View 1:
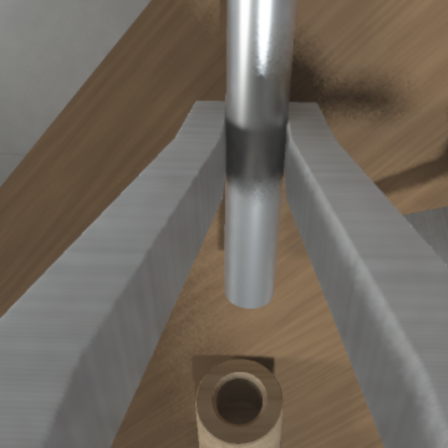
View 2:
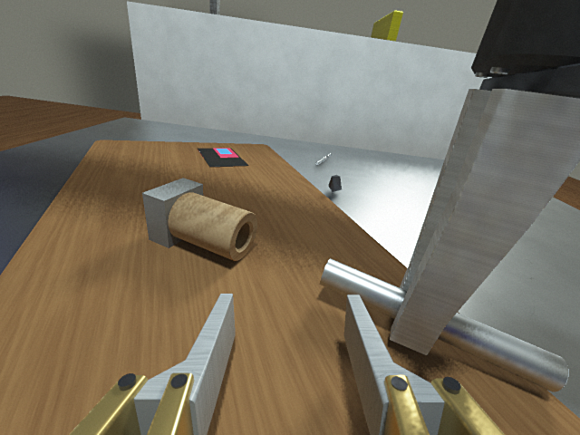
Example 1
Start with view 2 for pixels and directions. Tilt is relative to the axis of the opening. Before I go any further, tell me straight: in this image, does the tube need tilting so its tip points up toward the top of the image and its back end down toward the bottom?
No

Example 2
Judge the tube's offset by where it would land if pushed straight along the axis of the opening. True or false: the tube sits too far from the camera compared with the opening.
False

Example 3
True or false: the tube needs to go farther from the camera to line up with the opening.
True

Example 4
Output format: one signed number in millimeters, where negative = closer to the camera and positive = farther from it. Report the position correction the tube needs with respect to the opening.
2.6

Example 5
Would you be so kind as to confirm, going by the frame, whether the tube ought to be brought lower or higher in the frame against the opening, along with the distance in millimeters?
Higher, 2.7 mm

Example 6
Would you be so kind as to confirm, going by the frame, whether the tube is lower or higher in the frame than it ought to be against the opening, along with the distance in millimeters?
Lower, 2.7 mm

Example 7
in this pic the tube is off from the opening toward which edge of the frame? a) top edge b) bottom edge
b
